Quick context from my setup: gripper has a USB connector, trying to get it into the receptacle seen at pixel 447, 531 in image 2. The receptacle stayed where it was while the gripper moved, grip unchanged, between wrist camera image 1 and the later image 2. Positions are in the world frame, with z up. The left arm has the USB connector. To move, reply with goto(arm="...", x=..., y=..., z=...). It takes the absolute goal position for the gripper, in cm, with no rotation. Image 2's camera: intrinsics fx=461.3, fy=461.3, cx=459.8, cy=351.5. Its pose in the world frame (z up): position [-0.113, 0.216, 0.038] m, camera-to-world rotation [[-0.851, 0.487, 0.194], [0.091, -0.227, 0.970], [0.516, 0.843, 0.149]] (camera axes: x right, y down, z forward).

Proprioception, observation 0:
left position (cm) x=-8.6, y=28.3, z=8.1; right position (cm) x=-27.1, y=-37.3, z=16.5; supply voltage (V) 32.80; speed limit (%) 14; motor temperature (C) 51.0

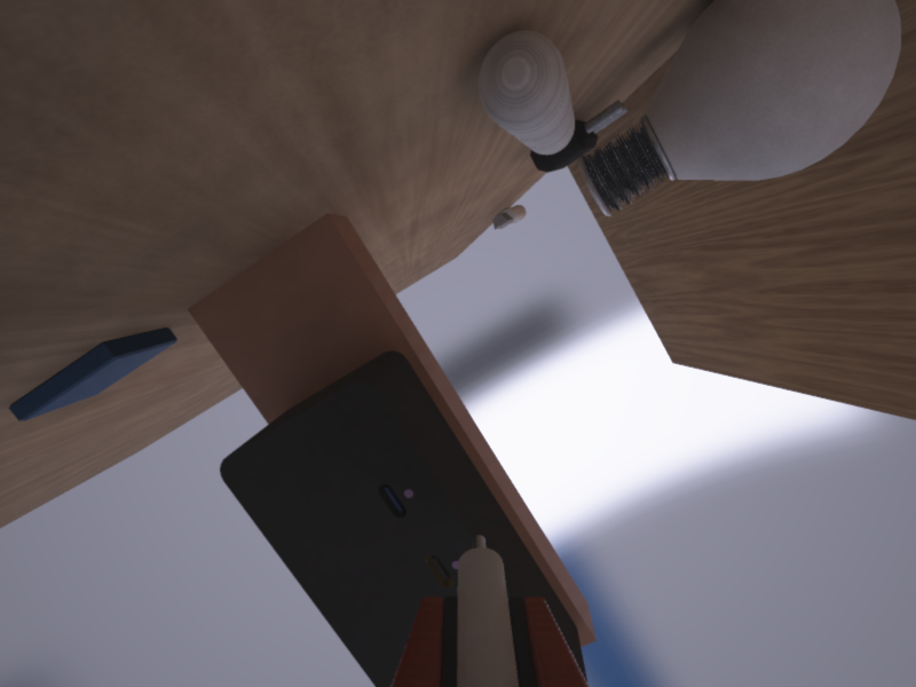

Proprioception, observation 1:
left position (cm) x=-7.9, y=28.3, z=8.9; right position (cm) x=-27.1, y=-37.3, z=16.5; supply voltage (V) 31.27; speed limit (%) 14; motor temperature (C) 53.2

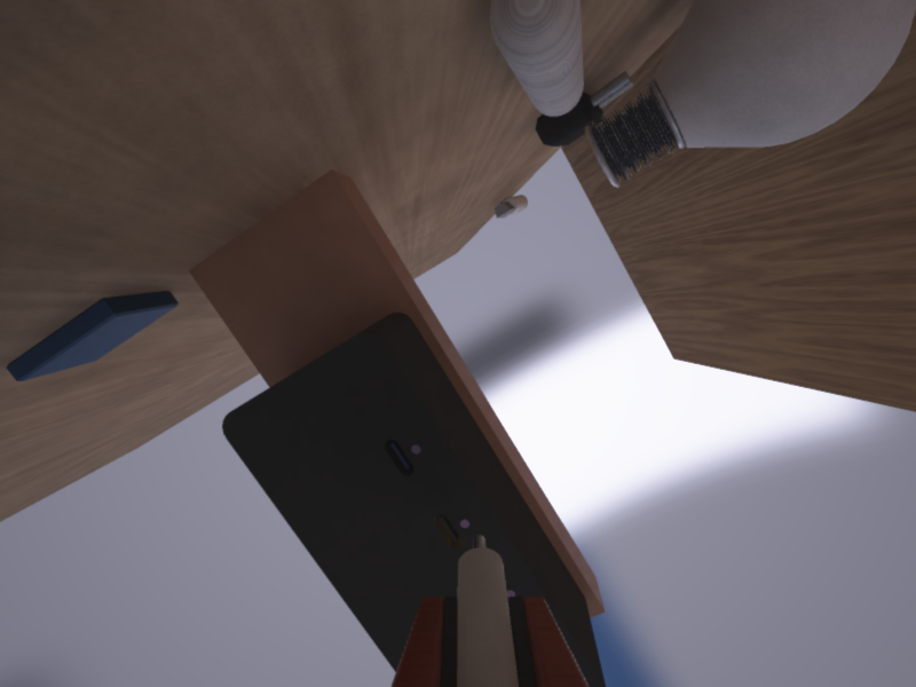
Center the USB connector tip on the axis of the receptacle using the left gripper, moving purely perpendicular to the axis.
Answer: goto(arm="left", x=-7.1, y=28.3, z=8.7)
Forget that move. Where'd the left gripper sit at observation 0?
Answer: x=-8.6, y=28.3, z=8.1
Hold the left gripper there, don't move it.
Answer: goto(arm="left", x=-7.9, y=28.3, z=8.9)
